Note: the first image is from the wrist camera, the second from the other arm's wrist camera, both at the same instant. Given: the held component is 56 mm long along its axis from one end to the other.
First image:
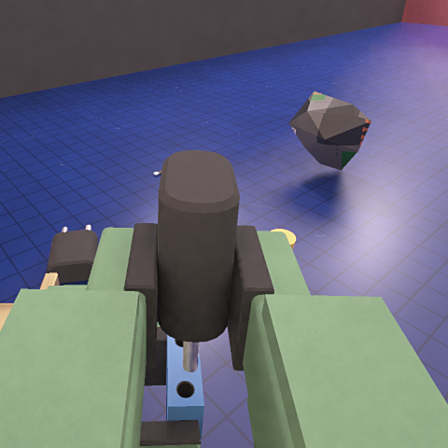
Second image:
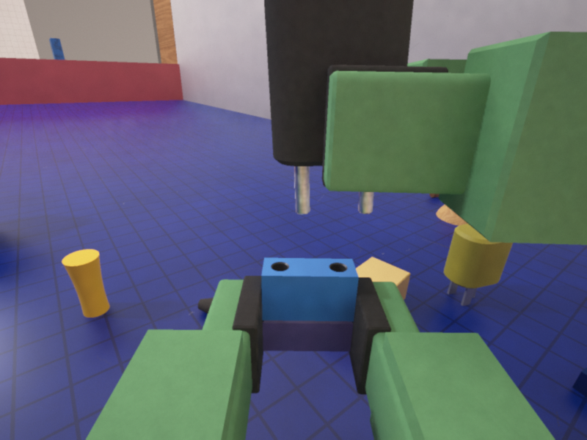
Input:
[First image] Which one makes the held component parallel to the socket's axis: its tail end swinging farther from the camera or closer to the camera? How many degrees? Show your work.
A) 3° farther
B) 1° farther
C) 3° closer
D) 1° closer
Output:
If it were straight, the held component would be seen about 41° from end-on
It's seen about 44° from end-on
Its tail end leans 44 - 41 = 3° farther from the camera, so its leading end points closer to the camera
Answer: C

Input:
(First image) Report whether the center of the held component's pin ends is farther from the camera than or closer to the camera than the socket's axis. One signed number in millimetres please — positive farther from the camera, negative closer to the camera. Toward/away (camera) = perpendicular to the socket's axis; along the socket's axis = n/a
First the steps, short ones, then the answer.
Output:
The first image: leading end at [190, 340], socket at [184, 363]
The second image: leading end at [333, 212], socket at [309, 266]
Let g be the gap along the axis, d the offset away from the first image's camera, and s the offset to the right in the first image
s ≈ 1.6 mm
In the first image it looks 6.3 mm out along the axis: 0.62 g + 0.79 d - 0.01 s = 6.3
In the second image it looks 16.9 mm out along the axis: 0.86 g + 0.01 d + 0.51 s = 16.9
Solving: g = 18.8 mm, d = -6.7 mm
Answer: -6.7

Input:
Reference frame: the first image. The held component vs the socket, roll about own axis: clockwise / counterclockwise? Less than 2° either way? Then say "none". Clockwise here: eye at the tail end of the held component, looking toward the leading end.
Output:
Clockwise

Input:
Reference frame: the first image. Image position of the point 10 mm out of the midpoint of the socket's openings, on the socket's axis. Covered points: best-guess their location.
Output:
[185, 342]

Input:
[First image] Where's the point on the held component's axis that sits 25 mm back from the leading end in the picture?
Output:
[193, 274]

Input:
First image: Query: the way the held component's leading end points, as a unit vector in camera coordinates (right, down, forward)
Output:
[-0.02, 0.92, 0.40]

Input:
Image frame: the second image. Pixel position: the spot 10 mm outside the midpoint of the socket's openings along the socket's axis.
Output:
[310, 239]

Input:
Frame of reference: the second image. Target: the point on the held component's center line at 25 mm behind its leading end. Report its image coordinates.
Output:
[335, 128]

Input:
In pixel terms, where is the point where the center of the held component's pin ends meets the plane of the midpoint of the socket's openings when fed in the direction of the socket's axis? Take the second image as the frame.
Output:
[329, 265]

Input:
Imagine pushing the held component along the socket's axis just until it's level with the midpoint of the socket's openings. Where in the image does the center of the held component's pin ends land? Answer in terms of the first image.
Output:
[187, 381]

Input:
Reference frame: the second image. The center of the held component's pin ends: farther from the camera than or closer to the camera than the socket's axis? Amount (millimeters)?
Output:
1.6 mm farther

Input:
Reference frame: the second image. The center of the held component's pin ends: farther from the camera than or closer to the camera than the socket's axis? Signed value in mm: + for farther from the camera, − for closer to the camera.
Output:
1.6

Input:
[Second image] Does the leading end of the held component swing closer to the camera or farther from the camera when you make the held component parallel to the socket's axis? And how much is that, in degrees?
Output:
0°
